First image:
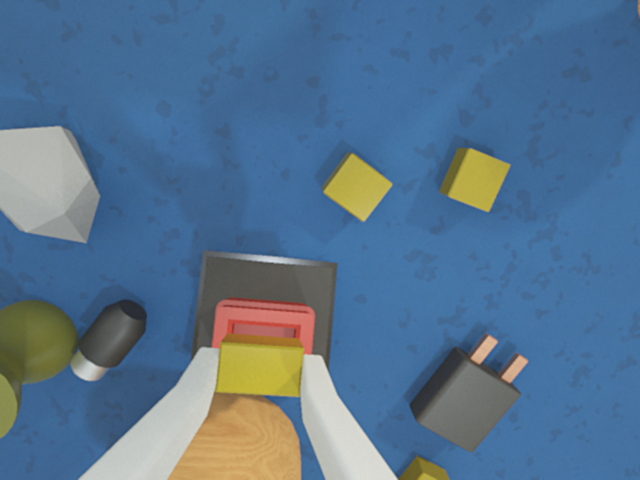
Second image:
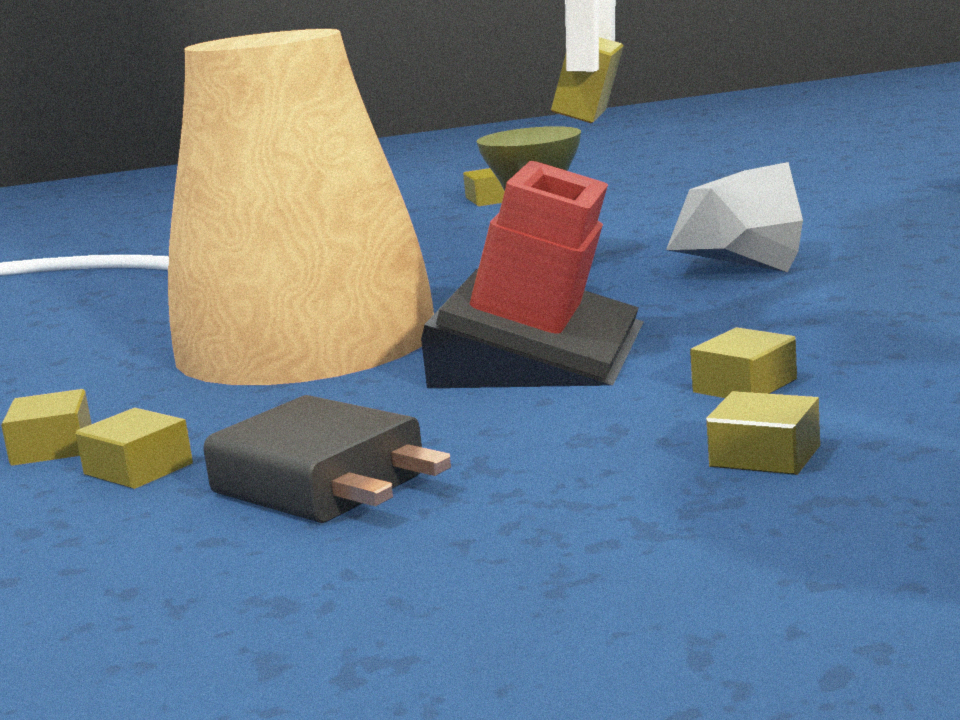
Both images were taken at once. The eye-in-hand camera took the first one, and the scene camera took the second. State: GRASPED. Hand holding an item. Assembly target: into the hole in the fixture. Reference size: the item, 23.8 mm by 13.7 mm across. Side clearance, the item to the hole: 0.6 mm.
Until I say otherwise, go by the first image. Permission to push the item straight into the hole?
Yes. It's lined up and straight, so guide it straight in.
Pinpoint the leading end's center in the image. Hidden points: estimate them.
x=261, y=356
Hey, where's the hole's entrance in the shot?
x=262, y=345
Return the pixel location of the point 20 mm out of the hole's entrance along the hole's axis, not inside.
x=261, y=354
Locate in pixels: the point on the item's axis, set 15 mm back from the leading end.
x=260, y=365
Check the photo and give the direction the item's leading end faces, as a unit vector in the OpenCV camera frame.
[-0.12, 0.09, 0.99]
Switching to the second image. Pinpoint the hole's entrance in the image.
x=558, y=183
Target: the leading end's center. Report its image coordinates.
x=578, y=111
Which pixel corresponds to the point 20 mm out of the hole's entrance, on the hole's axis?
x=574, y=124
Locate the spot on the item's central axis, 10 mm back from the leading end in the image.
x=586, y=81
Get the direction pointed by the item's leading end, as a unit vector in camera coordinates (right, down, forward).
[-0.24, 0.90, 0.38]
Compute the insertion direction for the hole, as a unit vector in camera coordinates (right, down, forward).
[-0.24, 0.90, 0.37]
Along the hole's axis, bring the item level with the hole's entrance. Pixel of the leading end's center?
x=559, y=183
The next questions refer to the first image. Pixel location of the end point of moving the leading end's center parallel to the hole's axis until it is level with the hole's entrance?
x=262, y=345
